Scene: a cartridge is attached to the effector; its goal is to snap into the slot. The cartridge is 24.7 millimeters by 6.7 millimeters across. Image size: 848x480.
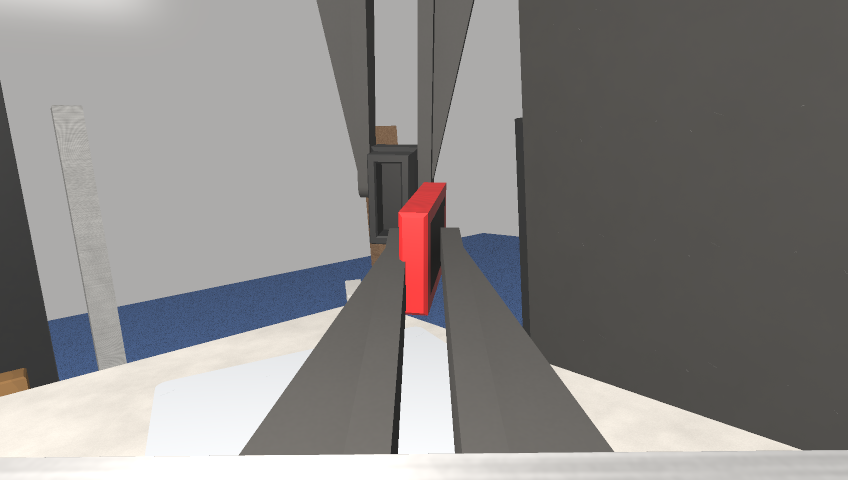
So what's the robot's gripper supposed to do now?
Shift the cartridge 20.9 mm left. Then guide it straight in.
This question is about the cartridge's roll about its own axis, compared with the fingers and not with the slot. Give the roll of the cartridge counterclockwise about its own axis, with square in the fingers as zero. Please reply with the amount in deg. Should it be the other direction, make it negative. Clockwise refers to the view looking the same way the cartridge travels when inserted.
0
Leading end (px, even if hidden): [435, 221]
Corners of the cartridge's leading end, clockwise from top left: [427, 184], [443, 185], [442, 257], [427, 257]
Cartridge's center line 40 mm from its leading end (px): [413, 264]
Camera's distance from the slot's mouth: 18.2 cm
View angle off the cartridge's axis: 16 deg
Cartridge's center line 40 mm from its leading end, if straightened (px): [412, 264]
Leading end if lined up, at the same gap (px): [368, 219]
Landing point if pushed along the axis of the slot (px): [445, 202]
